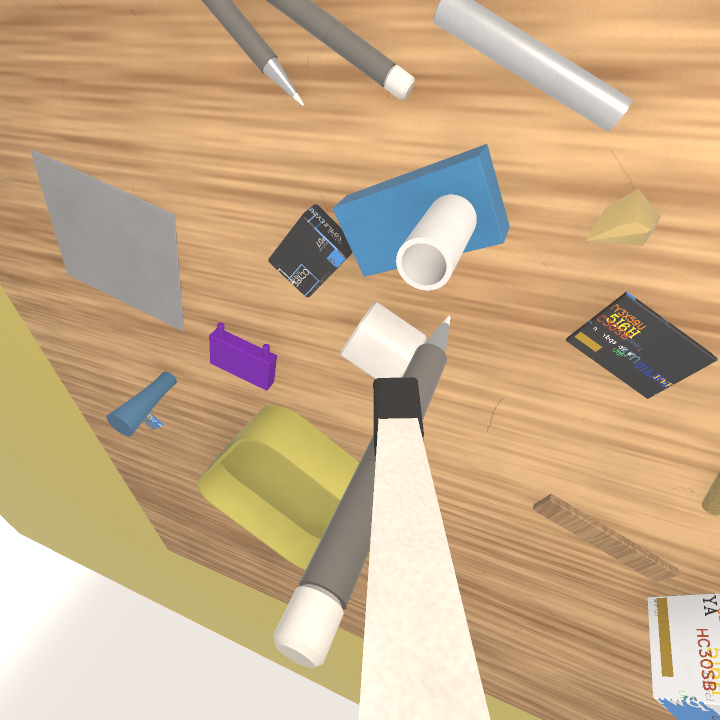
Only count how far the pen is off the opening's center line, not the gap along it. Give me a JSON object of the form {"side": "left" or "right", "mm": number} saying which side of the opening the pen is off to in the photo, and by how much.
{"side": "right", "mm": 15}
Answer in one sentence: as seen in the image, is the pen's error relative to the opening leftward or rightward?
Its error is rightward.
